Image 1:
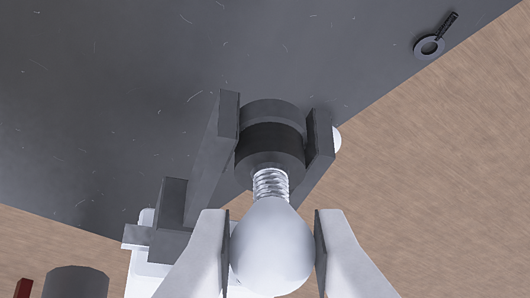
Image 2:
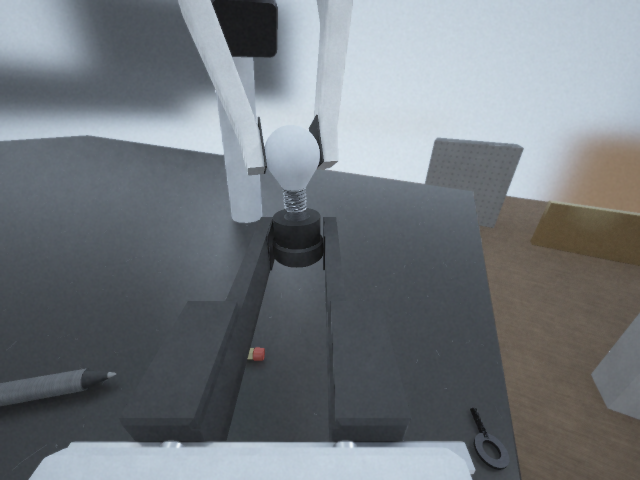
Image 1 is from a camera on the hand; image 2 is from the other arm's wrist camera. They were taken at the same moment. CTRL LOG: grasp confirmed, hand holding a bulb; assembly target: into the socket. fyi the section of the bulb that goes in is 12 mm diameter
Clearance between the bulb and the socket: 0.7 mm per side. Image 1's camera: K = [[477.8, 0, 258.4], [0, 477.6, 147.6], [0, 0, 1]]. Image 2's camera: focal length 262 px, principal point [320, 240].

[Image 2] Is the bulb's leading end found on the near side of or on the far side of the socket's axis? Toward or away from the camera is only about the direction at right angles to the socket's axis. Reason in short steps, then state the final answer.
Image 2: leading end at [295, 208], socket at [296, 216]
Image 1: leading end at [270, 177], socket at [269, 173]
Let g be the gap along the axis, d the offset away from image 2's camera, and s the offset to the right in image 2
s ≈ -0.3 mm
In image 2 it looks 3.8 mm out along the axis: 0.92 g + 0.39 d = 3.8
In image 1 it looks 1.1 mm out along the axis: 0.8 g - 0.58 d + 0.13 s = 1.1
Solving: g = 3.1 mm, d = 2.4 mm
Answer: Far side
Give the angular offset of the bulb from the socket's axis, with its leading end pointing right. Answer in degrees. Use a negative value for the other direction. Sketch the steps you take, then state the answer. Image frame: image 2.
Leading end at [295, 208]
30 mm back along its center line: [291, 149]
If it were straight, that would be at [292, 149]
The difference has a component of 0.4 px left
At about 2.13 px/mm, that's 0.4 / 2.13 = 0.2 mm
Its back end leans asin(0.2 / 30) = 0° that way
Answer: 0
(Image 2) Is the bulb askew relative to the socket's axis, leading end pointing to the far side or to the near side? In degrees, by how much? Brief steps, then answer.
If it were straight, the bulb would be seen about 68° from end-on
It's seen about 69° from end-on
Its back end leans 69 - 68 = 1° to the far side, so its leading end points to the near side
Answer: Near side, 1°
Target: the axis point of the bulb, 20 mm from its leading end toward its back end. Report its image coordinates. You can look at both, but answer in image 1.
[271, 229]
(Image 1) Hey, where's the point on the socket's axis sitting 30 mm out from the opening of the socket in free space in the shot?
[271, 253]
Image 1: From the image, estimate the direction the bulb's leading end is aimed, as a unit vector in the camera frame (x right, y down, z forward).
[0.00, -0.77, 0.64]
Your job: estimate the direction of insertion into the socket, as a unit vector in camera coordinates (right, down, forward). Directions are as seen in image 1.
[-0.01, -0.77, 0.64]
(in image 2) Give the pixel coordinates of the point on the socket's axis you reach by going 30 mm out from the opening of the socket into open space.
[293, 157]
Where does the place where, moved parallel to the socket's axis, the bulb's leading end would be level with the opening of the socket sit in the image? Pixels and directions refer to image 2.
[295, 214]
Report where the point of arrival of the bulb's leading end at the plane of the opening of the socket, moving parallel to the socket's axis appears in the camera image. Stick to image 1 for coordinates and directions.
[270, 169]
